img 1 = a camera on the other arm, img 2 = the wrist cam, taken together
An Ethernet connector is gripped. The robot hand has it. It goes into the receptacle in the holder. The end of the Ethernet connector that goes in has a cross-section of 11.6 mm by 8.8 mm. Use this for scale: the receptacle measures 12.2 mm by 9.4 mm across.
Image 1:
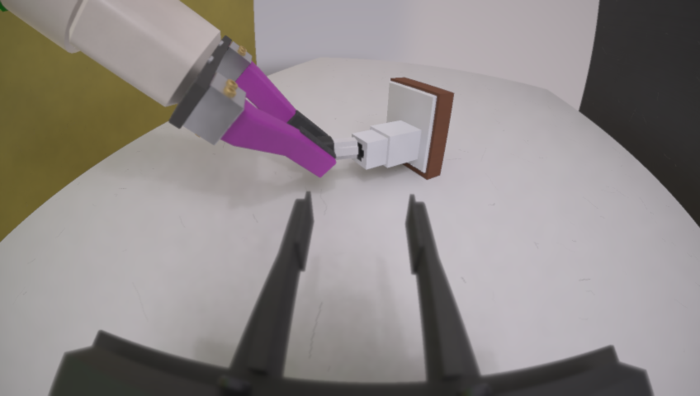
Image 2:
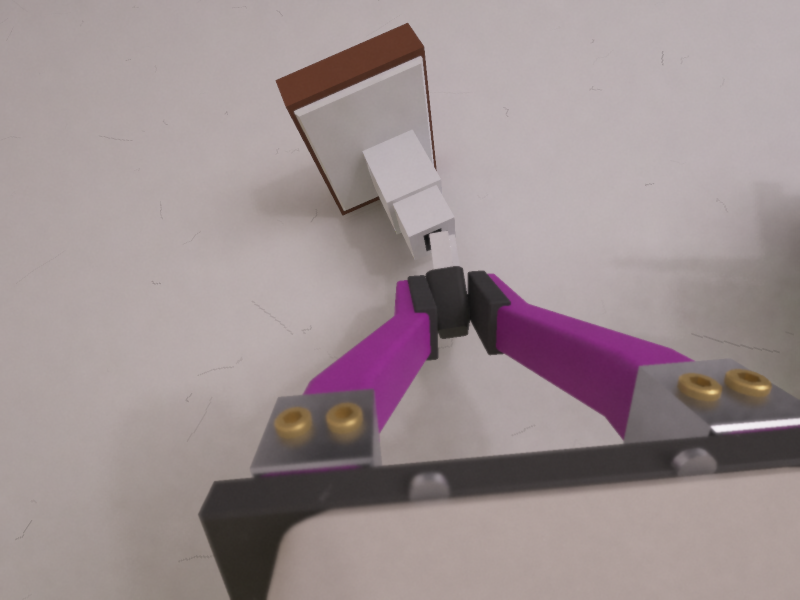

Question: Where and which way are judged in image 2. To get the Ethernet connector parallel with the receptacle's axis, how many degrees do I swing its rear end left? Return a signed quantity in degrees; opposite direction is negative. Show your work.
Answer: Tip at (440, 240)
30 mm back along its center line: (451, 316)
If it were straight, that would be at (476, 309)
The difference has a component of 26.1 px left
At about 3.0 px/mm, that's 26.1 / 3.0 = 8.7 mm
Its rear end leans asin(8.7 / 30) = 17° that way, so its tip points right
So: -17
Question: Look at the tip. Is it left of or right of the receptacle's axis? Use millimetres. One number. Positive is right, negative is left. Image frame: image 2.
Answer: 2.1
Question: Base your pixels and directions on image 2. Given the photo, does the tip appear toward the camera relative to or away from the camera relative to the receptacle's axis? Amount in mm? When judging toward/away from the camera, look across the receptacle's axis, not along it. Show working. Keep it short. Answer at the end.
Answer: Image 2: tip at (440, 240), receptacle at (433, 240)
Image 1: tip at (355, 147), receptacle at (358, 151)
Let g be the gap along the axis, d the offset away from image 2's camera, and s the offset to the right in image 2
s ≈ 2.1 mm
In image 2 it looks 1.0 mm out along the axis: 0.87 g + 0.49 d = 1.0
In image 1 it looks -2.9 mm across the axis (down is positive): 0.94 d + 0.33 s = -2.9
Solving: g = 3.3 mm, d = -3.8 mm
So: 3.8 mm toward
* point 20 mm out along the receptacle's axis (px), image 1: (331, 158)
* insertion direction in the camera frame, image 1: [0.84, -0.29, 0.46]
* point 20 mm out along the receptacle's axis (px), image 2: (456, 283)
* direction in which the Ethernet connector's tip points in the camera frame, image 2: [-0.08, -0.92, 0.37]
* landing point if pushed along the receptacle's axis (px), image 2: (436, 232)
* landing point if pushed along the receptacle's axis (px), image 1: (360, 146)
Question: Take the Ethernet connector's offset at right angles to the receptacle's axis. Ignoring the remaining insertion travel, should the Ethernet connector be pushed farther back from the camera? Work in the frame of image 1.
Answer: Yes.
